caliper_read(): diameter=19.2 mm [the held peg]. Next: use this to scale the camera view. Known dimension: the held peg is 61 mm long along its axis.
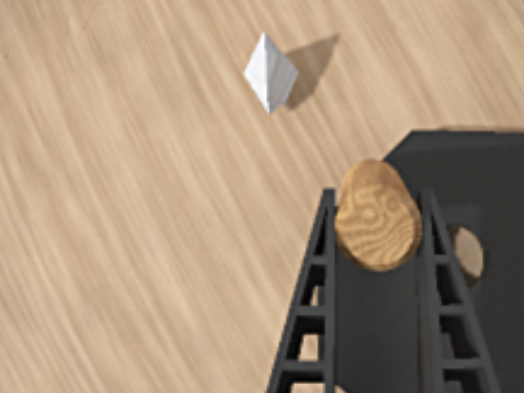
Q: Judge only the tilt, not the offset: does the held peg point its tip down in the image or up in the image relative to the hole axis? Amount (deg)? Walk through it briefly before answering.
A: Tip at [371, 188]
50 mm back along its center line: [377, 220]
If it were straight, that would be at [397, 166]
The difference has a component of 53.8 px down in the image
At about 4.28 px/mm, that's 53.8 / 4.28 = 12.6 mm
Its rear end leans asin(12.6 / 50) = 15° that way, so its tip points up in the image
=> Up, 15°
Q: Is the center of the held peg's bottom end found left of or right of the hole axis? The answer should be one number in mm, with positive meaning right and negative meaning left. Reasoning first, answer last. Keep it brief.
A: Tip at [371, 188], hole at [454, 260]
Gap along the axis ≈ 10.4 mm
Pushed straight in, it lands at [367, 191]
Its miss has a component of 87.1 px left
Scale that way ≈ 2.86 px/mm
Offset = 87.1 / 2.86 = 30.5 mm
=> -30.5
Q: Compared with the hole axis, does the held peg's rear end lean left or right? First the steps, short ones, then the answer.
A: Tip at [371, 188]
50 mm back along its center line: [377, 220]
If it were straight, that would be at [397, 166]
The difference has a component of 19.9 px left
At about 4.25 px/mm, that's 19.9 / 4.25 = 4.7 mm
Its rear end leans asin(4.7 / 50) = 5° that way, so its tip points right
=> Left
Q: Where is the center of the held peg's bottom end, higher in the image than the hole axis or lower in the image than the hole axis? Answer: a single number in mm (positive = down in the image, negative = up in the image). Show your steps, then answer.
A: Tip at [371, 188], hole at [454, 260]
Gap along the axis ≈ 10.4 mm
Pushed straight in, it lands at [367, 191]
Its miss has a component of 68.7 px up in the image
Scale that way ≈ 2.92 px/mm
Offset = 68.7 / 2.92 = 23.5 mm
=> -23.5
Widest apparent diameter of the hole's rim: 68 px
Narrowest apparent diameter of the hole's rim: 65 px
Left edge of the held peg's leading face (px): [348, 187]
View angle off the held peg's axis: 9°
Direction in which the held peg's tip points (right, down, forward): [0.02, -0.22, 0.98]
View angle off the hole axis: 16°
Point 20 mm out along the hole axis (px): [472, 261]
